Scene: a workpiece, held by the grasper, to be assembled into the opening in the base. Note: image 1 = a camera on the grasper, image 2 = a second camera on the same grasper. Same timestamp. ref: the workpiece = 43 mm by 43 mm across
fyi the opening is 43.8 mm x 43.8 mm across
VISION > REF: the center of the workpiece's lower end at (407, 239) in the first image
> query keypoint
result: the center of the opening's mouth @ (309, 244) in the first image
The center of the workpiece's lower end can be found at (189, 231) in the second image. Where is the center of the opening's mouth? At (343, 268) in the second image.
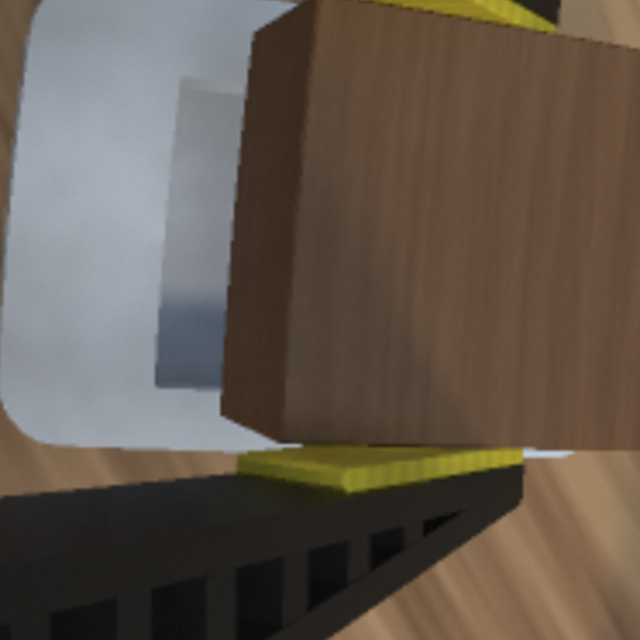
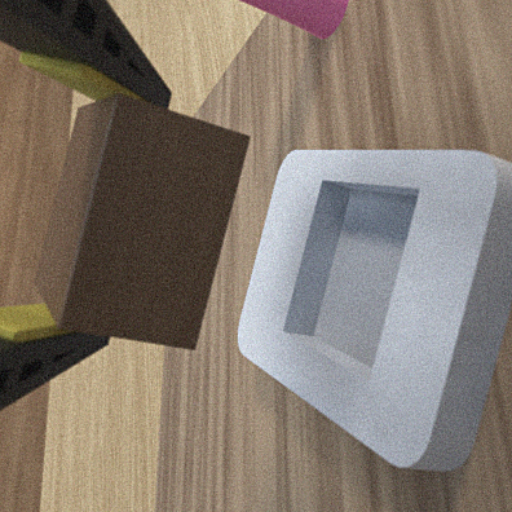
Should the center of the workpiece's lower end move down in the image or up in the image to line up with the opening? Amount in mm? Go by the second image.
0 mm
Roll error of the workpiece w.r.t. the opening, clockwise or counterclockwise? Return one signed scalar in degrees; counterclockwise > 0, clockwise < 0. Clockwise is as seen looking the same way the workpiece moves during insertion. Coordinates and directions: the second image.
0.0
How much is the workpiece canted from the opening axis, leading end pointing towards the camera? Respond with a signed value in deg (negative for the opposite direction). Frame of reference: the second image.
0.0
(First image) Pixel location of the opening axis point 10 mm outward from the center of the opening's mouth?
(329, 243)
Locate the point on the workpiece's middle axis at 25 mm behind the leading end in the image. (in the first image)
(492, 236)
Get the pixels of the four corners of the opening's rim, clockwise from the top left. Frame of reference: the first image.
(180, 76), (458, 114), (436, 400), (154, 387)
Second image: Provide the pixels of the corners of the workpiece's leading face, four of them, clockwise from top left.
(184, 139), (251, 136), (195, 350), (141, 304)
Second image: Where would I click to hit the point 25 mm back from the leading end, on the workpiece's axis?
(77, 204)
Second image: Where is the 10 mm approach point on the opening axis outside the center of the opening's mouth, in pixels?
(309, 260)
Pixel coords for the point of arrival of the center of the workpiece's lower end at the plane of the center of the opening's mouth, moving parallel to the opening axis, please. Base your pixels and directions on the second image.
(343, 268)
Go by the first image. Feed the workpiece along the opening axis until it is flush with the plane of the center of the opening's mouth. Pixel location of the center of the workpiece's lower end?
(309, 244)
